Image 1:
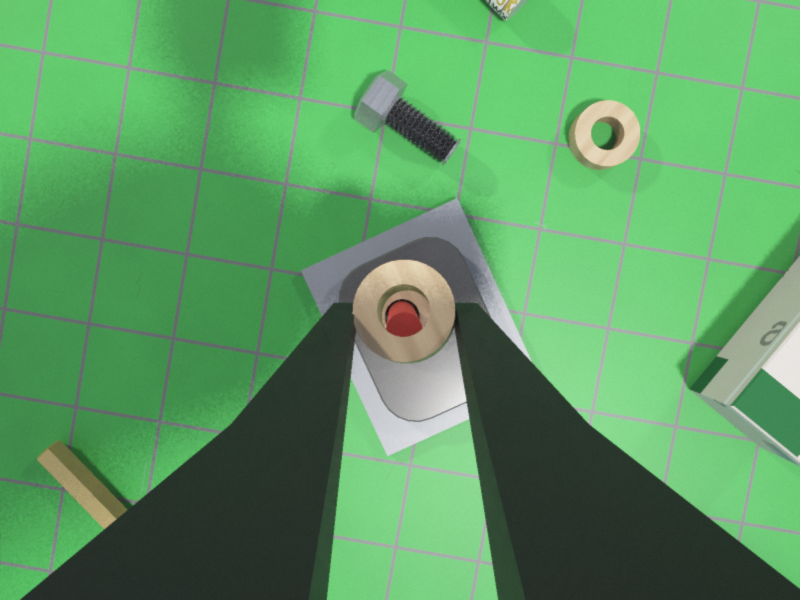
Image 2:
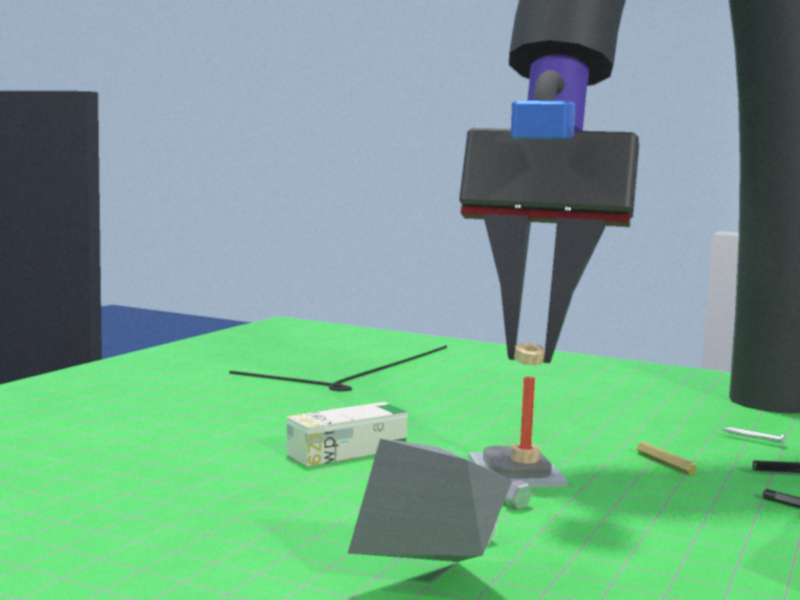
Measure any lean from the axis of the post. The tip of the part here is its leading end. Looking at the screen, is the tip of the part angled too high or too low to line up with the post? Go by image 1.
Too low
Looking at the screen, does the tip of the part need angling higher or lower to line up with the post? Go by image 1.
Higher
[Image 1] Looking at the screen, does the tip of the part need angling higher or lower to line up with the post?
Higher
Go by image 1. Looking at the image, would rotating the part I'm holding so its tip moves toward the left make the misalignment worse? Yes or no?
No
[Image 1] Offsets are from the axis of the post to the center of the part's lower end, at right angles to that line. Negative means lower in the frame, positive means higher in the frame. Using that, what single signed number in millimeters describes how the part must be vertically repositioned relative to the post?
-4 mm
